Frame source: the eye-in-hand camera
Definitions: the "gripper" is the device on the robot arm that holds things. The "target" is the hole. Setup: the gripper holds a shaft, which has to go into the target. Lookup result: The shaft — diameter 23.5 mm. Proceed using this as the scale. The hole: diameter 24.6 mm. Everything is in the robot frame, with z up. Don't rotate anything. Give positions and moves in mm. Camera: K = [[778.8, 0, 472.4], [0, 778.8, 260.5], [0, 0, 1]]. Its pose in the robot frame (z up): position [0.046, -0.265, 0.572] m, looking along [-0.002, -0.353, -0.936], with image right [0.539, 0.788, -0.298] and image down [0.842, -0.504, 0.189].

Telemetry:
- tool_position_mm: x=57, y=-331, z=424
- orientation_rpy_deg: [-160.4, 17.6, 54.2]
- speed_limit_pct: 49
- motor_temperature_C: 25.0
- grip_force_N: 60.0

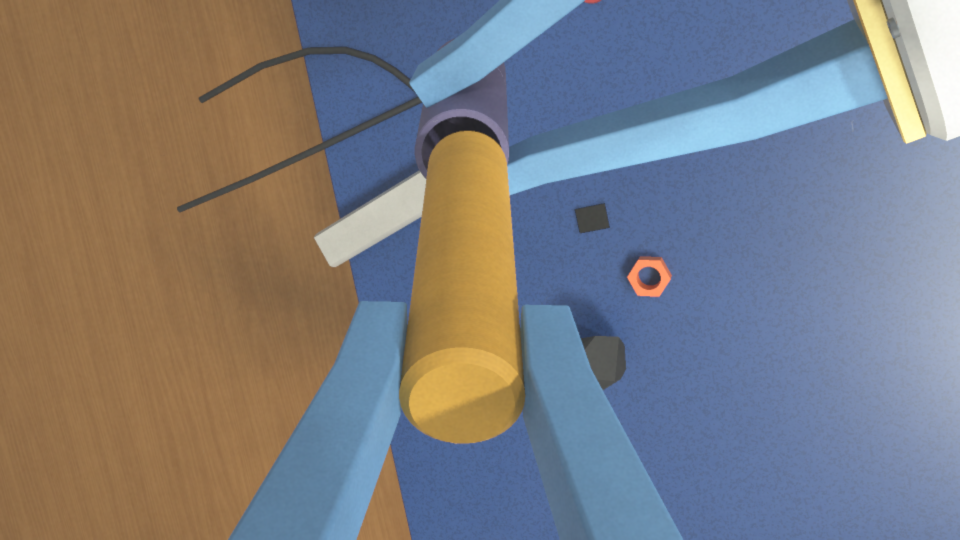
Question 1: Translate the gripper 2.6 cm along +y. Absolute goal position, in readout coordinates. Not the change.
x=57, y=-305, z=424
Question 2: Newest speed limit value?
49%
